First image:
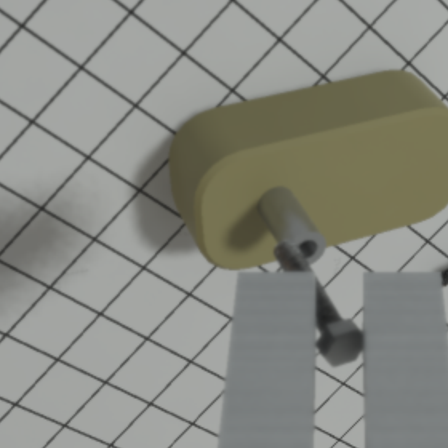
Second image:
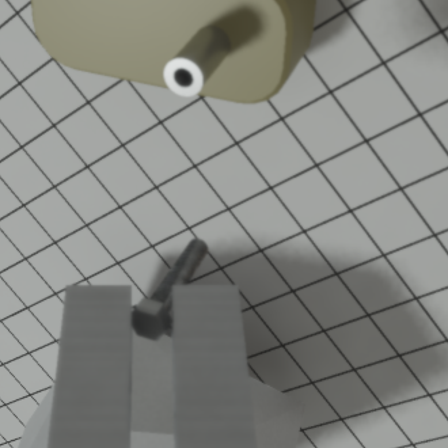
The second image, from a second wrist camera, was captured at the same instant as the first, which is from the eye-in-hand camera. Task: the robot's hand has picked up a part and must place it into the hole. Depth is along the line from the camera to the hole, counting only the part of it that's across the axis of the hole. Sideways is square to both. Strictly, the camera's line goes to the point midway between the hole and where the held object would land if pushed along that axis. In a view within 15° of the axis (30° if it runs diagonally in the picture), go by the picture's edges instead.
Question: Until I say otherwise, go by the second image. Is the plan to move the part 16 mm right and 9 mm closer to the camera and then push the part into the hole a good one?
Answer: Not yet. That move goes the wrong way. Swing the part's tail end 2 degrees farther from the camera, pivoting on its tip. Shift the part 16 mm left and 9 mm closer to the camera. Then guide it straight in.

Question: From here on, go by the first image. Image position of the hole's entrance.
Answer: [306, 249]

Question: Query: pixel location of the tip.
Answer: [284, 248]

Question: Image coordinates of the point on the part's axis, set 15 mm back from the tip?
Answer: [335, 332]

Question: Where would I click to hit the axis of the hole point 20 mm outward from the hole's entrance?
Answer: [366, 339]

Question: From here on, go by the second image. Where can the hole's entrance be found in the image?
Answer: [183, 77]

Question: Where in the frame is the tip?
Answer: [199, 246]

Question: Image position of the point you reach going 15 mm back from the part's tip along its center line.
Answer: [155, 311]

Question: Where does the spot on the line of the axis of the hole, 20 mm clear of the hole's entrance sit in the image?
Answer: [125, 146]

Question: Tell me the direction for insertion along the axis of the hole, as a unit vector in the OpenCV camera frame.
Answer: [0.40, -0.53, 0.75]

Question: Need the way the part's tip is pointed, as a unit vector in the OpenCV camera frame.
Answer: [0.40, -0.49, 0.77]

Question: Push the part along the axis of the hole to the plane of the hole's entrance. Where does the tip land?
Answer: [240, 180]

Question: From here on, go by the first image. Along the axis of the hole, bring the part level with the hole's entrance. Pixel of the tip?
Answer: [236, 173]

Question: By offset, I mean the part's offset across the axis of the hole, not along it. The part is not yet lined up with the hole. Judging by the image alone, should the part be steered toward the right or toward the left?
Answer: Toward the right
